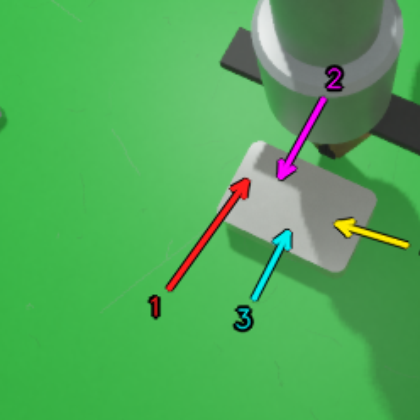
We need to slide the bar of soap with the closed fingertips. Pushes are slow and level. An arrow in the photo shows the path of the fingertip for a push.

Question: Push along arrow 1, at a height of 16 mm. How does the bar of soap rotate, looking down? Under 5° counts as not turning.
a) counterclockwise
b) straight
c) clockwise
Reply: c
